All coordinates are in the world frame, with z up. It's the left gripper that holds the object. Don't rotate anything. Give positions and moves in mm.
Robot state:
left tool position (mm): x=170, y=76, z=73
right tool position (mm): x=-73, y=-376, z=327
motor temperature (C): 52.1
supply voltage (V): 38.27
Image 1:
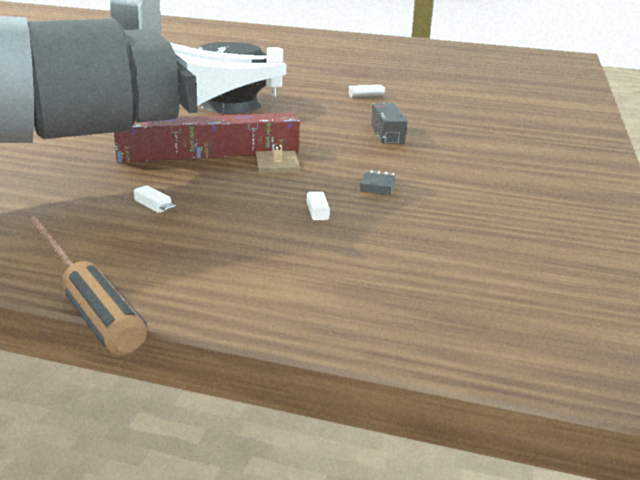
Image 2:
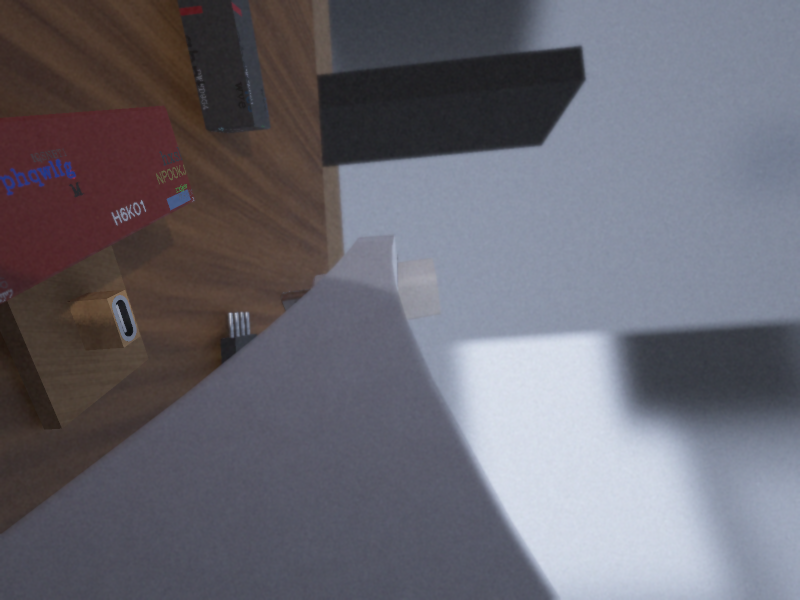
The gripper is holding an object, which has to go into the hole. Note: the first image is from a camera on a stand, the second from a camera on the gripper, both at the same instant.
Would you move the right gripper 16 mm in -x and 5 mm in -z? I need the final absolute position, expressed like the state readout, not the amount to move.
x=-89, y=-376, z=322
